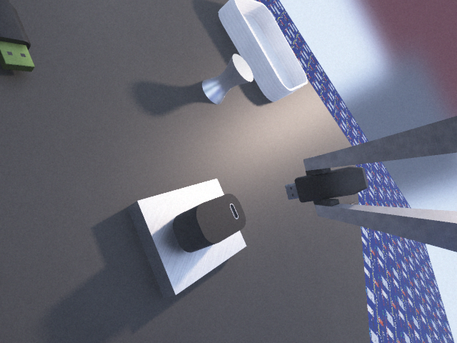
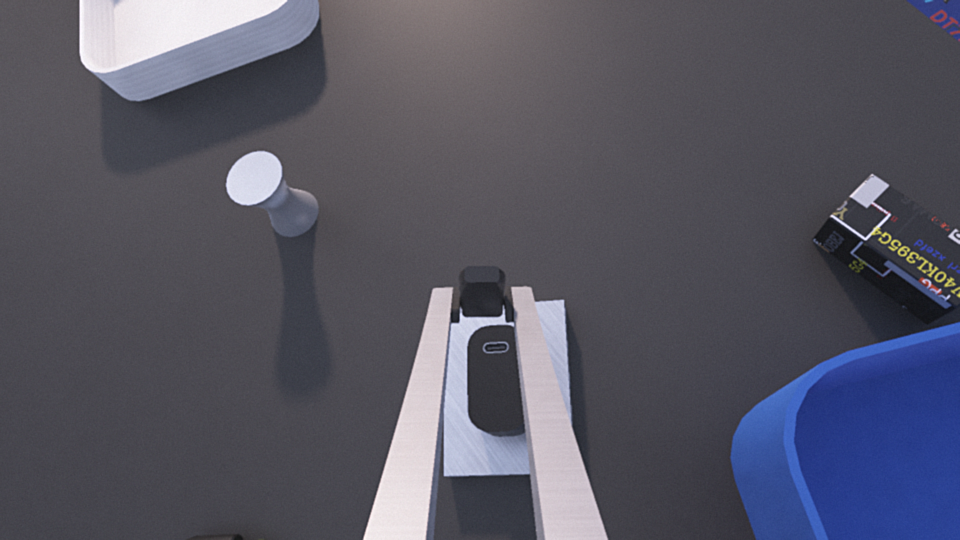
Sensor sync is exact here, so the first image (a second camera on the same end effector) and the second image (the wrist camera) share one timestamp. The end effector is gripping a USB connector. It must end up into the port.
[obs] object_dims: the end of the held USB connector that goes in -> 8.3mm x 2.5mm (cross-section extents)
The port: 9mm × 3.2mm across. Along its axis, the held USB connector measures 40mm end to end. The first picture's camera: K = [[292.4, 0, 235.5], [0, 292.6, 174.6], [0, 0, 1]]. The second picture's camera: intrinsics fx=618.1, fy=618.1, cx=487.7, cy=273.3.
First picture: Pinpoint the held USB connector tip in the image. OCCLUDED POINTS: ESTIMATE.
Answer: (287, 192)

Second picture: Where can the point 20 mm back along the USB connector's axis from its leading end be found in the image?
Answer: (482, 296)

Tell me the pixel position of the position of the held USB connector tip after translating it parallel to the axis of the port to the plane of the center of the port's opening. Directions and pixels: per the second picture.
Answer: (500, 339)

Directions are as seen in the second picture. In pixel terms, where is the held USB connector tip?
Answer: (482, 314)

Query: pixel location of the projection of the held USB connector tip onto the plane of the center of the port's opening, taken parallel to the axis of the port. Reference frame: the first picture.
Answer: (238, 213)

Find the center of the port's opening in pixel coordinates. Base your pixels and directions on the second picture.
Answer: (495, 347)

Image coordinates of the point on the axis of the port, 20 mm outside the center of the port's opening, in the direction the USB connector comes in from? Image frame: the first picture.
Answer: (260, 199)

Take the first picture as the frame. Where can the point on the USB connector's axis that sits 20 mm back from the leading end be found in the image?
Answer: (323, 185)

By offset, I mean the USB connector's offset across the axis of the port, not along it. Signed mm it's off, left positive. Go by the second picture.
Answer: -2.0 mm

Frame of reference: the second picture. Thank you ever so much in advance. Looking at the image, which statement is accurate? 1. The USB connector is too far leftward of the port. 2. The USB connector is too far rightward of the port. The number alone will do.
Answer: 2

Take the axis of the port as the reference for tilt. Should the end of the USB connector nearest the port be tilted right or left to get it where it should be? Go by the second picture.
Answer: right

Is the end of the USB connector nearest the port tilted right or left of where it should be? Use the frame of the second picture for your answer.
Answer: left

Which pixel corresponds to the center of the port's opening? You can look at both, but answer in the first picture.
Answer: (234, 211)

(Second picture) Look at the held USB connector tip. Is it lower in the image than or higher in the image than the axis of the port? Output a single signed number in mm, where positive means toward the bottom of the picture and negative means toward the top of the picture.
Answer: -3.1

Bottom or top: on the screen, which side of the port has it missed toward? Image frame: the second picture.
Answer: top

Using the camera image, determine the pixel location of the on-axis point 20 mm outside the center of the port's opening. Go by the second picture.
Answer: (485, 334)
